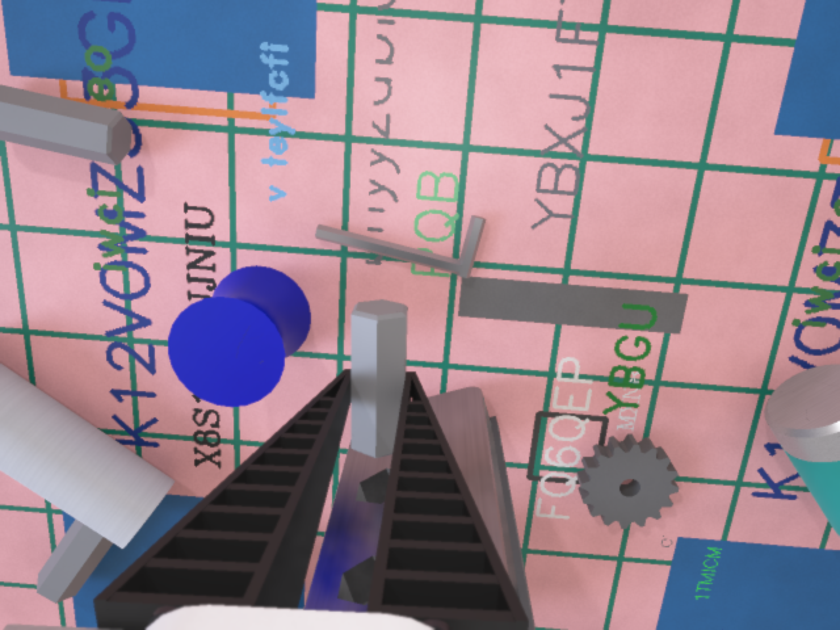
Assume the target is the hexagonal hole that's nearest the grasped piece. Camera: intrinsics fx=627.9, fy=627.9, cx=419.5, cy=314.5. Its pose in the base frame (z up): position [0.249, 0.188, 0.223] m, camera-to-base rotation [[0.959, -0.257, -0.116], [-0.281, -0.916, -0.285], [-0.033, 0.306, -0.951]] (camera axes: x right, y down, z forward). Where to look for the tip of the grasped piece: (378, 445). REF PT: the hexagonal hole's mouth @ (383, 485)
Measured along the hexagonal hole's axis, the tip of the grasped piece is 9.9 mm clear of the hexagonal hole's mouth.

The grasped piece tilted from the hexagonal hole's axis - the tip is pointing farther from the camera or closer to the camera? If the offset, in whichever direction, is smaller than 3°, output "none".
farther

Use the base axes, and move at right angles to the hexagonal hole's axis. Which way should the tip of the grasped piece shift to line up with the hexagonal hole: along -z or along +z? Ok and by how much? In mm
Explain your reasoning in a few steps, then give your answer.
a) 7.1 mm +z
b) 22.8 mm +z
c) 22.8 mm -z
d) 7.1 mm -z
Move right ≈ -2.6 mm, along [0.97, 0.00, -0.26]
Move farther from the camera ≈ -6.6 mm, along [-0.26, 0.00, -0.97]
z: -2.6 × -0.26 + -6.6 × -0.97 = 7.1 mm
Answer: a

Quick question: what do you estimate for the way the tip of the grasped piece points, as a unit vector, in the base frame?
[-0.31, -0.95, -0.01]

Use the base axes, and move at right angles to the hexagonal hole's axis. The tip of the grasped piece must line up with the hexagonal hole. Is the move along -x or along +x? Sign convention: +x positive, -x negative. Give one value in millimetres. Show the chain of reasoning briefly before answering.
Move right ≈ -2.6 mm, along [0.97, 0.00, -0.26]
Move farther from the camera ≈ -6.6 mm, along [-0.26, 0.00, -0.97]
x: -2.6 × 0.97 + -6.6 × -0.26 = -0.8 mm
Answer: -0.8

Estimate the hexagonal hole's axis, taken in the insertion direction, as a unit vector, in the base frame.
[0.00, -1.00, 0.00]

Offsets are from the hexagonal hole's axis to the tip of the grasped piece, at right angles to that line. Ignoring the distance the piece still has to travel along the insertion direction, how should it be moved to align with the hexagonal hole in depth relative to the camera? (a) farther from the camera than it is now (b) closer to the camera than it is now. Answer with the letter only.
b

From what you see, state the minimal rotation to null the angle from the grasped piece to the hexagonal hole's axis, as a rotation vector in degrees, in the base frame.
[0, 0, 18]

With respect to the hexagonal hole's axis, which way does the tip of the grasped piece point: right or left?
left

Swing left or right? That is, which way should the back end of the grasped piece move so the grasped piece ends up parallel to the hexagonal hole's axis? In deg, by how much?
left, 17°

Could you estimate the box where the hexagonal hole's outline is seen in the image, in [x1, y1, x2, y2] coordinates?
[356, 468, 410, 503]

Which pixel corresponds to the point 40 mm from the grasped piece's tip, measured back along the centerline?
(379, 323)

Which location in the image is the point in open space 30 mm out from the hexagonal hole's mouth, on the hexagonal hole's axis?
(352, 398)

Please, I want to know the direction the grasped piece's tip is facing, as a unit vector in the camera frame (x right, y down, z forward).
[-0.03, 0.95, 0.31]

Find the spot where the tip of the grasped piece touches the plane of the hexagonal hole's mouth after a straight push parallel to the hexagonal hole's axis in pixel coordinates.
(387, 472)

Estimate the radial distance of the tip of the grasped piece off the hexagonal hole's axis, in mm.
7.1 mm
